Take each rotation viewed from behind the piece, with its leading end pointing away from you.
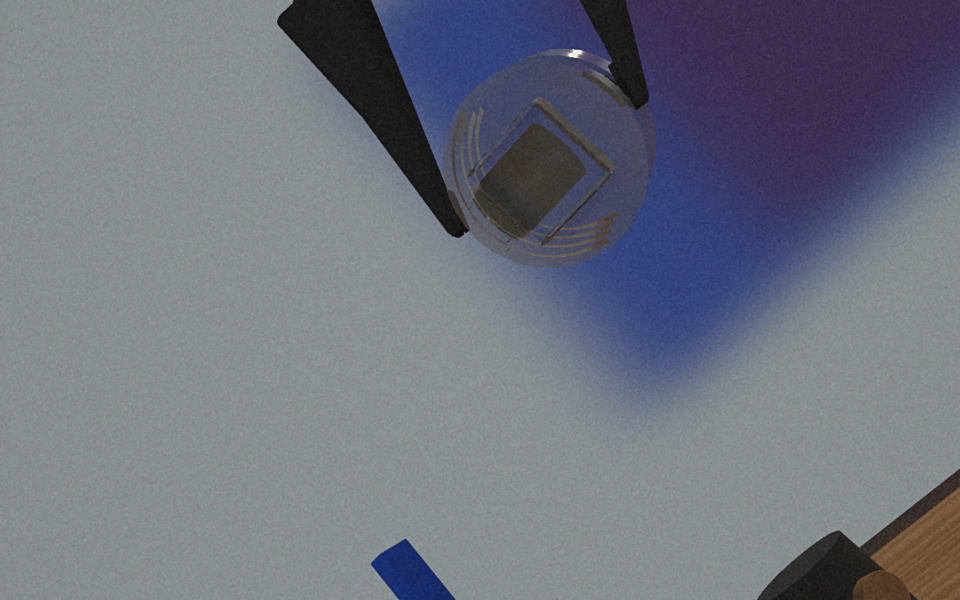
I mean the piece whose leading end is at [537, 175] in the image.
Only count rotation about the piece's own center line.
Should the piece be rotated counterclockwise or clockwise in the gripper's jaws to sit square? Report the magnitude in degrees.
Counterclockwise, 11 degrees
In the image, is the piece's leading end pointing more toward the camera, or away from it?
Toward
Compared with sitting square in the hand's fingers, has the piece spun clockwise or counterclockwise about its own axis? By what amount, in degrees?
Clockwise, 11 degrees
